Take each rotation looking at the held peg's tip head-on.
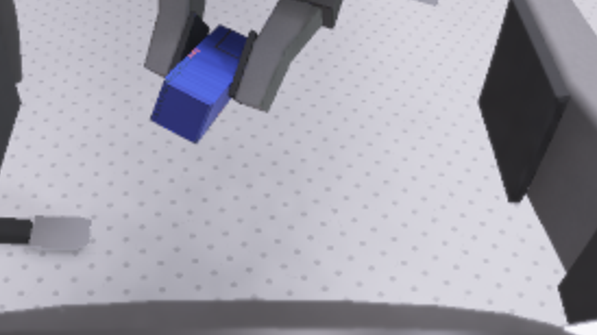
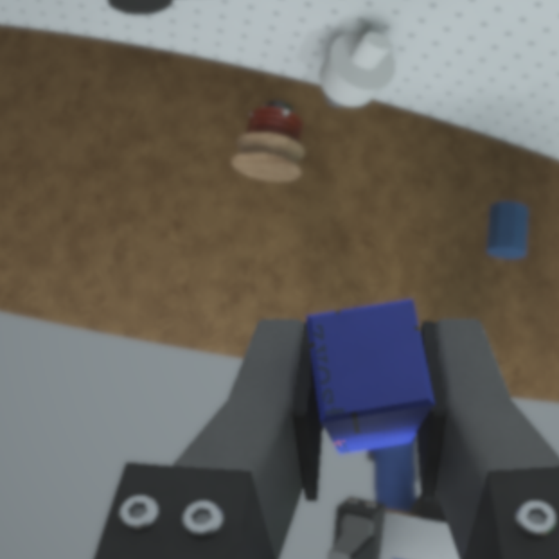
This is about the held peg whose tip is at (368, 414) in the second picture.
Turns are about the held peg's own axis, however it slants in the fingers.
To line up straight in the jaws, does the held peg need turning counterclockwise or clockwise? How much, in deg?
9 deg counterclockwise
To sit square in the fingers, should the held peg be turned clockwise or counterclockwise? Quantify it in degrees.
9 deg counterclockwise
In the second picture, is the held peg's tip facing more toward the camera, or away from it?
away
